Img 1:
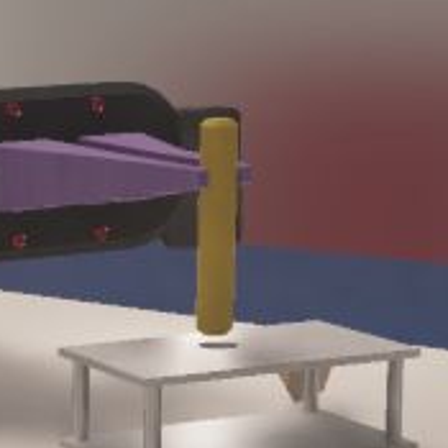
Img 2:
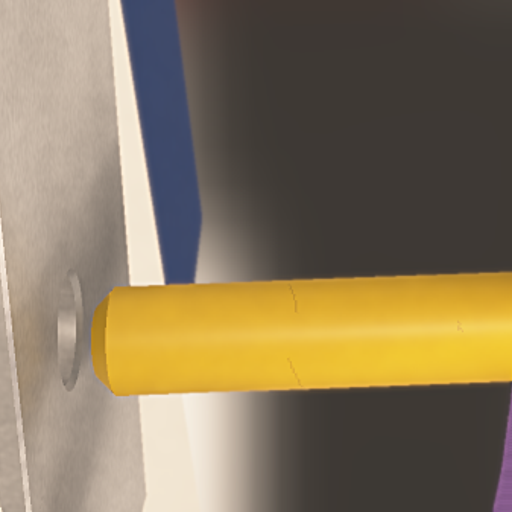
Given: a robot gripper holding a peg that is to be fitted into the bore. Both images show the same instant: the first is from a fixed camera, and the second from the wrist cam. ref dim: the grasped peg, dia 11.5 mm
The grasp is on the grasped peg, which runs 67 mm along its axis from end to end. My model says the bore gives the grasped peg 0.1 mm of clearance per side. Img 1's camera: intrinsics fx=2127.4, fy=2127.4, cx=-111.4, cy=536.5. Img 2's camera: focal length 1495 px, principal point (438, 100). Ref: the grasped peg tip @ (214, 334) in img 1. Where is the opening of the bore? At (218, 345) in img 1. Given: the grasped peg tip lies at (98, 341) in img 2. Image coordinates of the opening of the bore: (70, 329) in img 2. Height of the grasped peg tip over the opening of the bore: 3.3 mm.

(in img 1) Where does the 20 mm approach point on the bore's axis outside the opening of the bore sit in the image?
(218, 282)

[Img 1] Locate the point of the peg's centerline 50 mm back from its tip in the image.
(218, 174)

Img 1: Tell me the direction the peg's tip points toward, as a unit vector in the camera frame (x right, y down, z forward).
[0.01, 0.97, 0.25]

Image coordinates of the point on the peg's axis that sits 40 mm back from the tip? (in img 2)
(473, 327)

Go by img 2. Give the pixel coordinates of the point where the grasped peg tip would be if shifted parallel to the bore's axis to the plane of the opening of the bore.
(68, 342)

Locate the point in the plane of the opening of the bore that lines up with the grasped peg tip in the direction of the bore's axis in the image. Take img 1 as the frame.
(213, 344)

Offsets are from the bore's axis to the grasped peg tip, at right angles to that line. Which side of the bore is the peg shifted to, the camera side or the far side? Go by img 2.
The camera side, 1.3 mm.

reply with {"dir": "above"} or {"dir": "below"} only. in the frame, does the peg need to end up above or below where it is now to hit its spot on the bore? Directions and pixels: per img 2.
{"dir": "above"}

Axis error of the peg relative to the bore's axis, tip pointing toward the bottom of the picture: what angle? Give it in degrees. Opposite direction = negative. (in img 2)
1

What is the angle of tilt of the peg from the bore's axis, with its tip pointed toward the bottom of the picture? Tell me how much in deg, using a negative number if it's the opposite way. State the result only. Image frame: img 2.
1
